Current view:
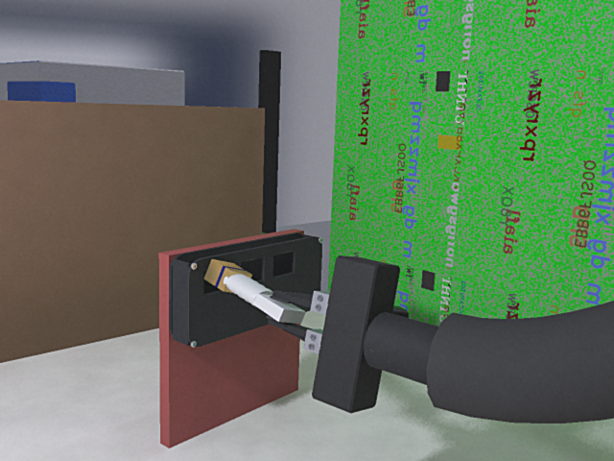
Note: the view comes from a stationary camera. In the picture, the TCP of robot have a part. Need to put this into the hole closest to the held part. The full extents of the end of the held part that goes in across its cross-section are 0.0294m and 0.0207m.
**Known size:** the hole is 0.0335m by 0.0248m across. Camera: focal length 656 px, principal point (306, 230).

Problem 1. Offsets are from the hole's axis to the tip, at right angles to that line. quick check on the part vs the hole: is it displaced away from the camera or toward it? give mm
toward the camera, 11 mm
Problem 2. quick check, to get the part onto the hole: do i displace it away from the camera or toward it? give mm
away from the camera, 11 mm
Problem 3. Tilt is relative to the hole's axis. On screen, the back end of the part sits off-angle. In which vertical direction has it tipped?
Down
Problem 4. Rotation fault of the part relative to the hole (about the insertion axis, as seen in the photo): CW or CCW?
CW
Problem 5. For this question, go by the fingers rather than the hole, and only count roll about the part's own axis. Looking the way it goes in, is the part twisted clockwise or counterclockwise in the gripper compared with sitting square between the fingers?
It's twisted clockwise in the gripper.
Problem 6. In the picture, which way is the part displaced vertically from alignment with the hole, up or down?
Up
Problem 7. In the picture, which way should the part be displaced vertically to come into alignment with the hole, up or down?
Down
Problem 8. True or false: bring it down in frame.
True
